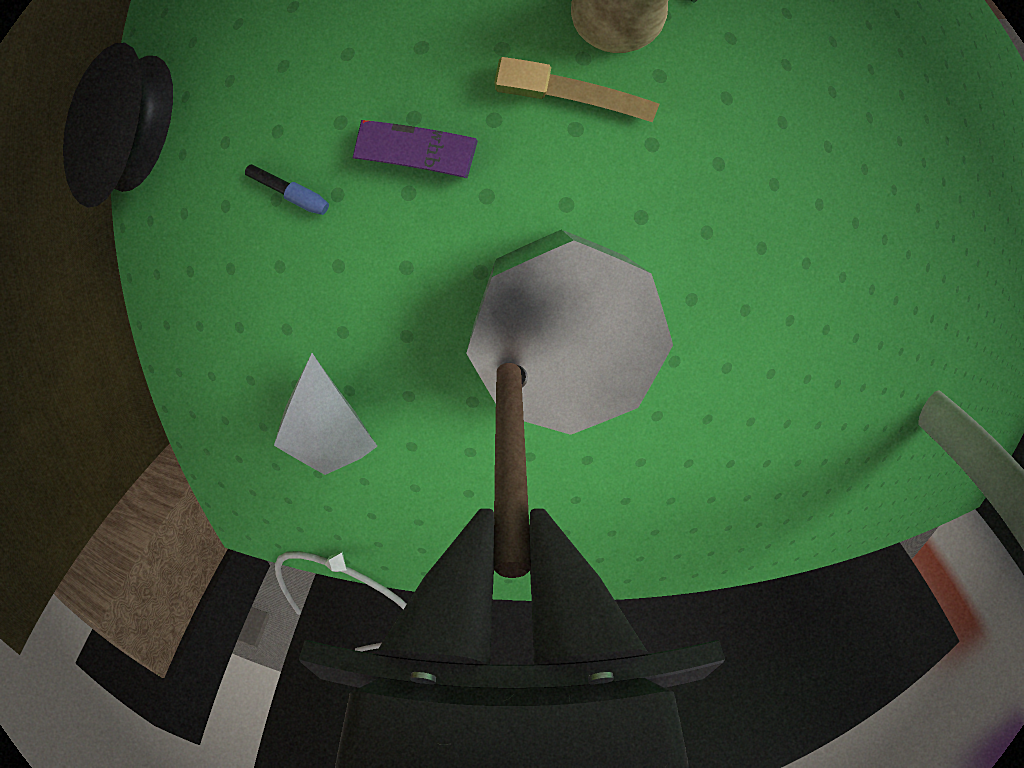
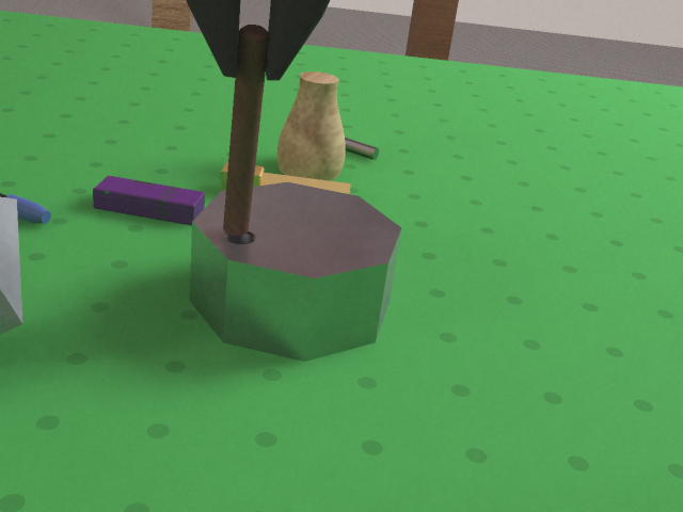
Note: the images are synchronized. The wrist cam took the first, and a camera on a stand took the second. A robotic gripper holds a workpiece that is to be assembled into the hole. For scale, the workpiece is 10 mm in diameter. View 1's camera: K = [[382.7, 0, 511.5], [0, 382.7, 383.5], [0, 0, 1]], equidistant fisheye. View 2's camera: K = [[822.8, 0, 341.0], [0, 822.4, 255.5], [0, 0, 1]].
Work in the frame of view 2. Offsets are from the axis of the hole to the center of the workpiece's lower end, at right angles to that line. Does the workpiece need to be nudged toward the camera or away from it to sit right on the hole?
Toward it
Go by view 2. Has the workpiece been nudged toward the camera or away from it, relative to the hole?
Away from it
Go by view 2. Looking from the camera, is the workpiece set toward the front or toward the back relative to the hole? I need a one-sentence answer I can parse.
It is set toward the back.
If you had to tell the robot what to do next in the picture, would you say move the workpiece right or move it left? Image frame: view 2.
I'd say move it right.
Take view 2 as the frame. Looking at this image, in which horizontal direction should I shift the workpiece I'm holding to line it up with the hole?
To the right.
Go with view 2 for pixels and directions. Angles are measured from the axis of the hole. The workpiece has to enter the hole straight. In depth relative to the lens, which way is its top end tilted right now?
Toward the lens
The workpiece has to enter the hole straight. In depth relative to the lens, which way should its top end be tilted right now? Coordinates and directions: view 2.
Away from the lens
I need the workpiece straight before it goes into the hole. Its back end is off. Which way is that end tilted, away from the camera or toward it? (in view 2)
Toward the camera.
